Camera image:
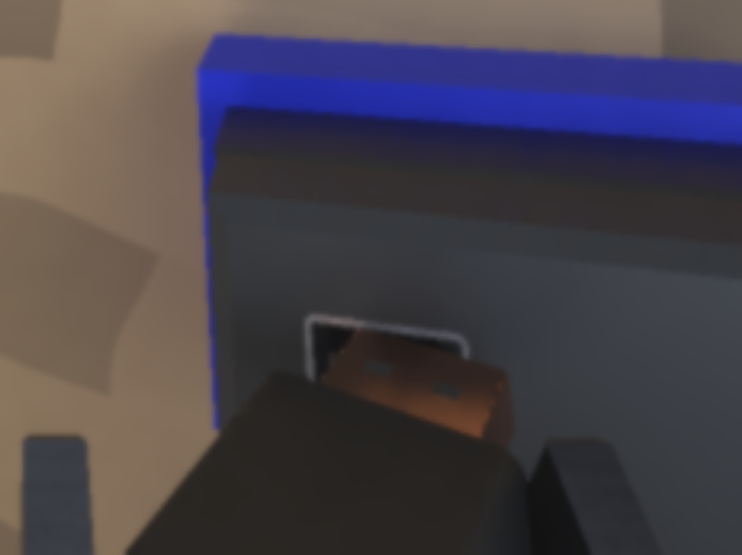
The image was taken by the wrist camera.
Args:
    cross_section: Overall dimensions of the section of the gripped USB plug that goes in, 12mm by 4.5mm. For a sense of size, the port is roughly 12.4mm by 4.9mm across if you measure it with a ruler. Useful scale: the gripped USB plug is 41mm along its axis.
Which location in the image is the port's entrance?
[386, 362]
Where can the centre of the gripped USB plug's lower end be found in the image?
[433, 376]
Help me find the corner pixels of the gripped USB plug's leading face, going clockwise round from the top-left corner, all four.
[358, 324], [509, 369], [516, 433], [363, 381]
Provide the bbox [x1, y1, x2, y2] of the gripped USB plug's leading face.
[358, 324, 516, 433]
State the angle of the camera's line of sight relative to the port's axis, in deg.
24
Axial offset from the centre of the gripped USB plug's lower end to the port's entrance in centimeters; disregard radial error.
0.22 cm
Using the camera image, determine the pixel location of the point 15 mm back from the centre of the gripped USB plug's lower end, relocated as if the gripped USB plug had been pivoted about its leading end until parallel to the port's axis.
[457, 487]
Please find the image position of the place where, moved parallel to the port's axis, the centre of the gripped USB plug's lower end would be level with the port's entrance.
[430, 362]
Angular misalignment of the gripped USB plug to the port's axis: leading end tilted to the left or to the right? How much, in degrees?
20° right
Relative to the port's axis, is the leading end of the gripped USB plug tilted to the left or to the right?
Right
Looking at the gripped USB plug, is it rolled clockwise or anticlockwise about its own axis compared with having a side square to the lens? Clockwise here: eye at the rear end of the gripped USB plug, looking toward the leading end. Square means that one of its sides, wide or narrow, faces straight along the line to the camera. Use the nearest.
Anticlockwise
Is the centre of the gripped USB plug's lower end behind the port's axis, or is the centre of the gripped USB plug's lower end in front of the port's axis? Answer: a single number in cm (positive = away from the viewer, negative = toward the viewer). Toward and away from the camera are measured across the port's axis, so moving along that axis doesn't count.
-0.01
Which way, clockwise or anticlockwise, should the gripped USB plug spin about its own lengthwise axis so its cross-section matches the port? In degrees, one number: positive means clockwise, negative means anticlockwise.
0
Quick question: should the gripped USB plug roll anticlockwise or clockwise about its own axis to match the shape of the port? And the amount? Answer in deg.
0°
